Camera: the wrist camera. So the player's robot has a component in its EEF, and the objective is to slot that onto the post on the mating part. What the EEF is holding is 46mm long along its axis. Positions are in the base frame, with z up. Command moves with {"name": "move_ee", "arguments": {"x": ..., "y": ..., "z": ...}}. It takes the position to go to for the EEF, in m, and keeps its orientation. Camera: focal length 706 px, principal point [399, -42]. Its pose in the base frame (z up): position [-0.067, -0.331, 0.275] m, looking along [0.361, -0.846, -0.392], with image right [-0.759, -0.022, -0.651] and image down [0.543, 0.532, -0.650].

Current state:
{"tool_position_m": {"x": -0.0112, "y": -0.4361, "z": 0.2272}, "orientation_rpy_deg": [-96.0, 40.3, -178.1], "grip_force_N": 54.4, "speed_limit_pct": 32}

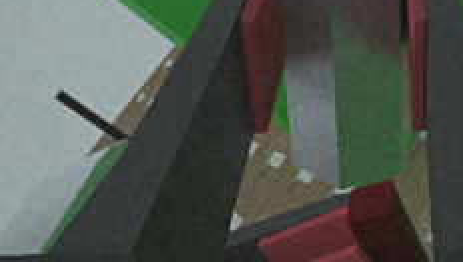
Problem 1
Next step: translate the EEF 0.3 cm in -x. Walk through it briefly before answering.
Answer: Now at {"x": -0.0112, "y": -0.4361, "z": 0.2272}
Move by {"x": -0.0030, "y": 0.0000, "z": 0.0000}
x: -0.0112 - 0.0030 = -0.0142
y: -0.4361 + 0.0000 = -0.4361
z: 0.2272 + 0.0000 = 0.2272
Answer: {"name": "move_ee", "arguments": {"x": -0.0142, "y": -0.4361, "z": 0.2272}}
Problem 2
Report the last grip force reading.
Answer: 54.4 N
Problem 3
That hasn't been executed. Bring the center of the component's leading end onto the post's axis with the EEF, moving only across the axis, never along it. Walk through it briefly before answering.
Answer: Now at {"x": -0.0112, "y": -0.4361, "z": 0.2272}
Move by {"x": 0.0023, "y": -0.0019, "z": 0.0006}
x: -0.0112 + 0.0023 = -0.0089
y: -0.4361 - 0.0019 = -0.4380
z: 0.2272 + 0.0006 = 0.2278
Answer: {"name": "move_ee", "arguments": {"x": -0.0089, "y": -0.4380, "z": 0.2278}}
